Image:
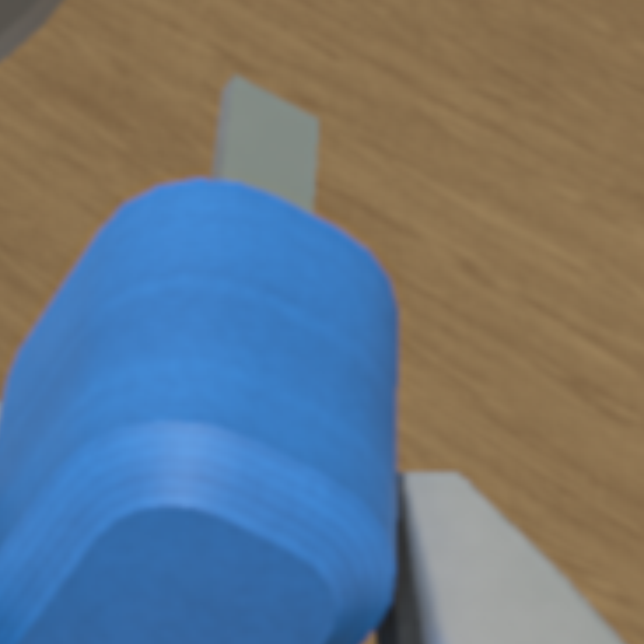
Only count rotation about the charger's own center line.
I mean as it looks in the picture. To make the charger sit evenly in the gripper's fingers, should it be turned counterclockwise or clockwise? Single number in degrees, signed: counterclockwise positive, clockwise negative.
28
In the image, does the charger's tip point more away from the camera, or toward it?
away
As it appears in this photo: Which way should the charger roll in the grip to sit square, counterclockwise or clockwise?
counterclockwise
